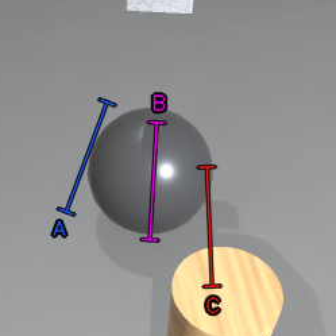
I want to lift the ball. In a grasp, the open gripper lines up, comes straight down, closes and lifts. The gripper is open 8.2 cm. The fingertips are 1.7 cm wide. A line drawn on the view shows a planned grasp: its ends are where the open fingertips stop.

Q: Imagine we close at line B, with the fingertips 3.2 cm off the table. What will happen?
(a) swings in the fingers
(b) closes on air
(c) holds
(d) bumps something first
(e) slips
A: c
